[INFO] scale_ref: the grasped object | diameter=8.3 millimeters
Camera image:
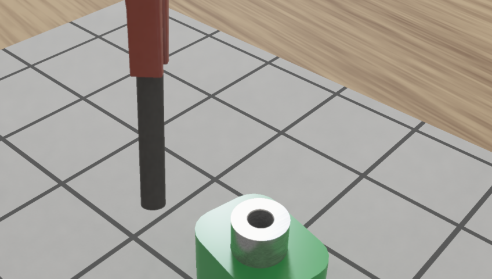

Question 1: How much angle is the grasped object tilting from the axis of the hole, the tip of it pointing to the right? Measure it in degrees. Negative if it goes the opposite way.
-1.5

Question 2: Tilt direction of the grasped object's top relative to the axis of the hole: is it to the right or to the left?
right

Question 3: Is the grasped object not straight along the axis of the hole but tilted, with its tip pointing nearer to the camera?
yes

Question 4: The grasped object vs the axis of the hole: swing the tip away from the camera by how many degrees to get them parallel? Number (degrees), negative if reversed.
14.0

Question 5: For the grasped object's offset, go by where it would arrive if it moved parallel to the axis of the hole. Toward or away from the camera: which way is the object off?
Away from the camera

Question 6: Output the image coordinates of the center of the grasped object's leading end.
[153, 204]

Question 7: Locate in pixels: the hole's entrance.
[260, 218]

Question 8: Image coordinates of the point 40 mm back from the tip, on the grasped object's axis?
[150, 91]

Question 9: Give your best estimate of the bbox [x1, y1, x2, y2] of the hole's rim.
[247, 209, 273, 228]

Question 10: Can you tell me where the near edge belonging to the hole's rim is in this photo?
[261, 228]

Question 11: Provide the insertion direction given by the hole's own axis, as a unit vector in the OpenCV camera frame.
[-0.02, 0.79, 0.61]

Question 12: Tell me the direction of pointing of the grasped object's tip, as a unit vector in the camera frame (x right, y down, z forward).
[-0.03, 0.92, 0.40]

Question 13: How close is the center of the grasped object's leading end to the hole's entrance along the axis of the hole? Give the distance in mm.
5.8 mm

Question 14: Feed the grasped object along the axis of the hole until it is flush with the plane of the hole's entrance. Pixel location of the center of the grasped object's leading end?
[154, 216]

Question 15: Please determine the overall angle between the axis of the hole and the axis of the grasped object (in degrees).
14.1°
